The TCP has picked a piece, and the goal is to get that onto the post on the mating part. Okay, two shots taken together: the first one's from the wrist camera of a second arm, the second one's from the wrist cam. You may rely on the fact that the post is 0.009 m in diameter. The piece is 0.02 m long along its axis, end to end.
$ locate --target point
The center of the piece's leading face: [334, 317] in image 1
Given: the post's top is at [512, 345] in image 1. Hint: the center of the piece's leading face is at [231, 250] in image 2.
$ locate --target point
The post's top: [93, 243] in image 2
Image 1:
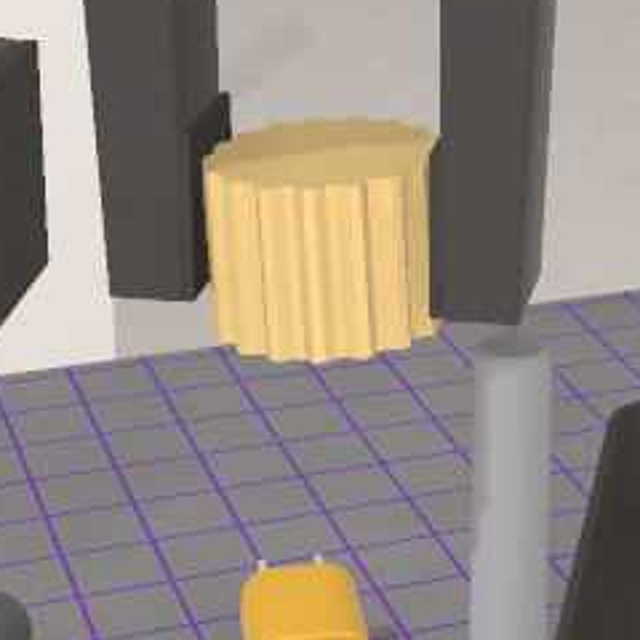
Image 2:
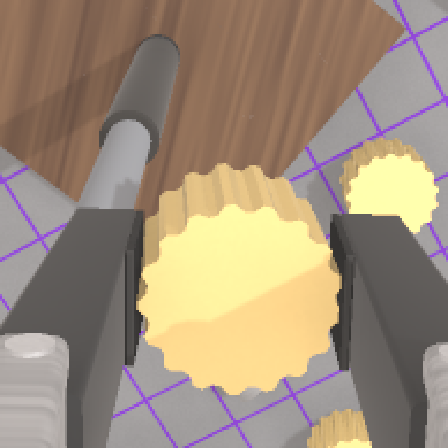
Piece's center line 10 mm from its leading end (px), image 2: [236, 275]

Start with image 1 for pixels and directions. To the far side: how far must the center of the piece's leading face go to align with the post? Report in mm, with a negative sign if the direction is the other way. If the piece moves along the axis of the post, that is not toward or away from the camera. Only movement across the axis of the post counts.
-4

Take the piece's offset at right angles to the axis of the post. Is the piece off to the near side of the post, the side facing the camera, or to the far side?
far
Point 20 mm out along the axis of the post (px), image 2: [75, 294]

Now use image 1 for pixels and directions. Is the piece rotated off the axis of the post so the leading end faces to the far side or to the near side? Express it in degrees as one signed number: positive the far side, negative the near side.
0
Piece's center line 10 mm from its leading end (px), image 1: [328, 233]
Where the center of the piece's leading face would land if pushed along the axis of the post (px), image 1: [334, 332]

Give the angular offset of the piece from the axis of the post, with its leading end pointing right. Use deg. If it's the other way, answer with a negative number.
3
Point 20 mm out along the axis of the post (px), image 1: [515, 177]
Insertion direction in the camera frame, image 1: [-0.03, 0.97, 0.25]
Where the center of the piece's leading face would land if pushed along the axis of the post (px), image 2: [231, 246]

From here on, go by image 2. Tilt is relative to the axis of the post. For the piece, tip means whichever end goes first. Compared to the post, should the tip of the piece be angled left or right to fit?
Right.
